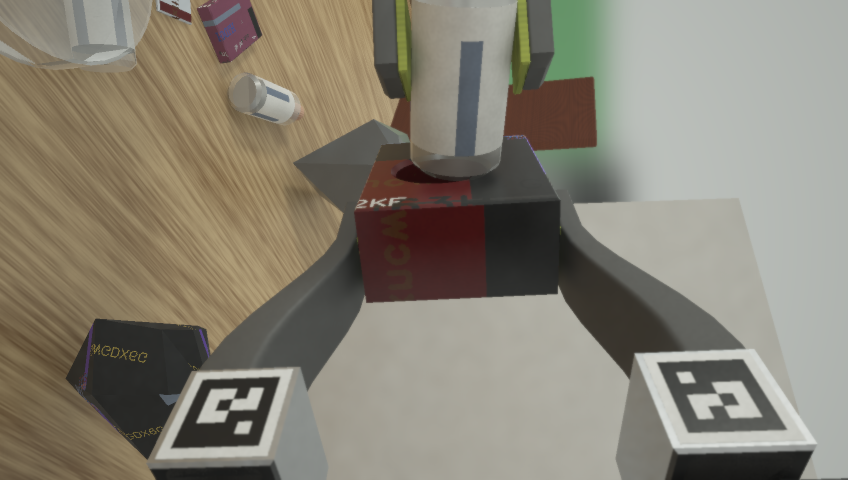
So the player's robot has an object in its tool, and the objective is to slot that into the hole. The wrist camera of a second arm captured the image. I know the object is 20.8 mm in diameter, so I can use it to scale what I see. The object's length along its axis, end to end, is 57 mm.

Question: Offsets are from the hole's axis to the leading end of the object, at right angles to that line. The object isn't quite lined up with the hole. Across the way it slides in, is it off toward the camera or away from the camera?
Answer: toward
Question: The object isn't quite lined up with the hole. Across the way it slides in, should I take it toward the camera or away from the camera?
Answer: away
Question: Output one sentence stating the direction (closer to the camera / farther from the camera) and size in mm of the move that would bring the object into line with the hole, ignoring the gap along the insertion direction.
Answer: Move it 4.0 mm farther from the camera.
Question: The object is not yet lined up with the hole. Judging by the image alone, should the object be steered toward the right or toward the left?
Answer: Toward the left
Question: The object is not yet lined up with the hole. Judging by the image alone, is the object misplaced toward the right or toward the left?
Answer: Toward the right
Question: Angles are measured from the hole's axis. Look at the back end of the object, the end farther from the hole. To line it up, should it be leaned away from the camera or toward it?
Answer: Away
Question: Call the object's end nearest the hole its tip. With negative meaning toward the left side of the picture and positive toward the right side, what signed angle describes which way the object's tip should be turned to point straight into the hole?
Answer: +5.6°
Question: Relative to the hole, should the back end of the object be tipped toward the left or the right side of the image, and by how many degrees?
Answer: Toward the left side, 5.6 degrees
